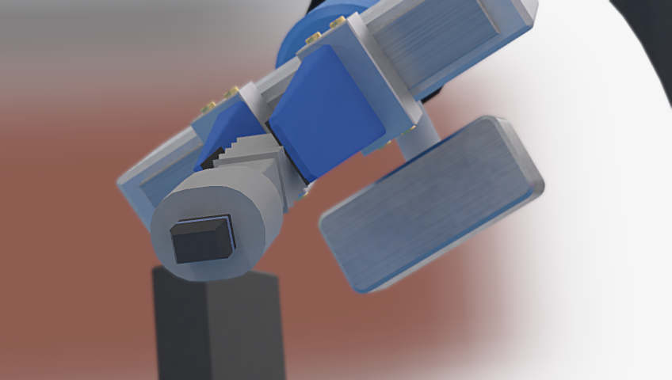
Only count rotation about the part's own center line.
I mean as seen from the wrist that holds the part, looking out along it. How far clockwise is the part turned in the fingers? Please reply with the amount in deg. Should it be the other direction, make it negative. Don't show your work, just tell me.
-24
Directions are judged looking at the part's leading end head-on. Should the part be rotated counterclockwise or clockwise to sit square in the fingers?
Counterclockwise
